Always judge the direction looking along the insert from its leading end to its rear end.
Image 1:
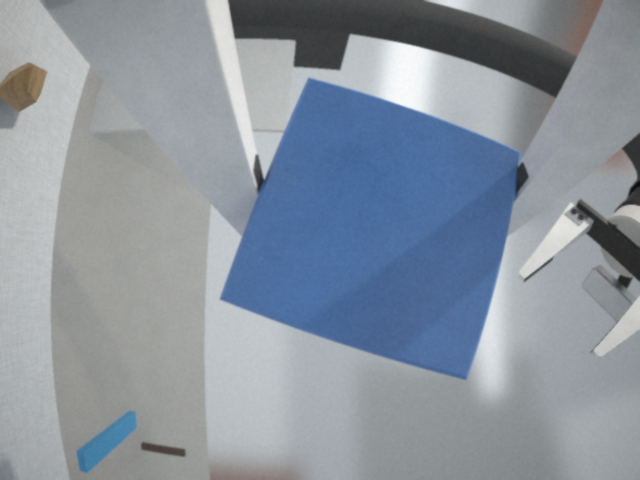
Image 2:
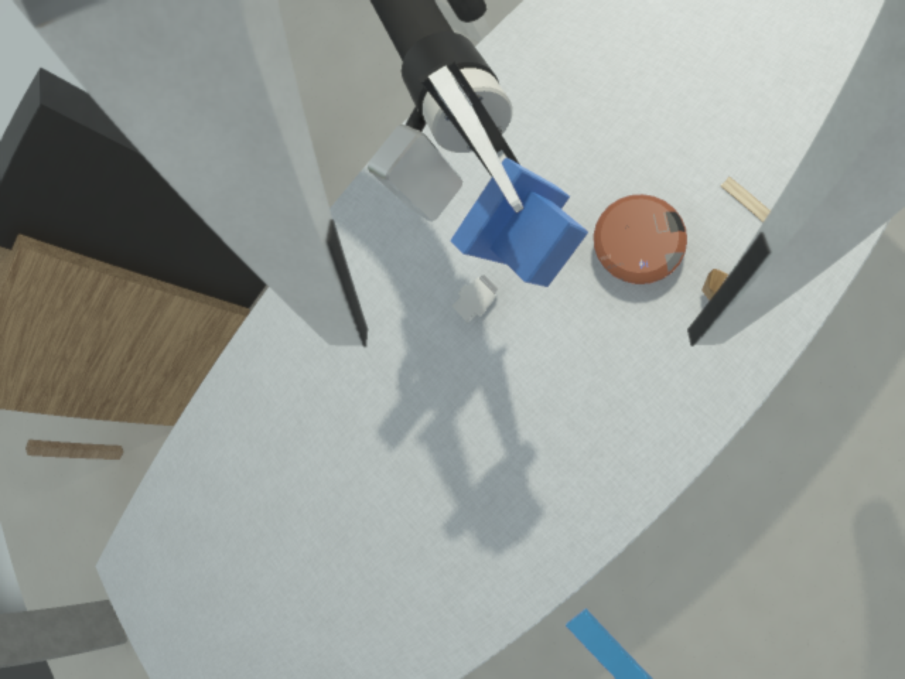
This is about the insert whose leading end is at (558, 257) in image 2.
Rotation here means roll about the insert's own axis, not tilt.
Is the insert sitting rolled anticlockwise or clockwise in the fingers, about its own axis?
anticlockwise
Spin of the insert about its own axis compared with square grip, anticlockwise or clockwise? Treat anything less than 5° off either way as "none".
anticlockwise
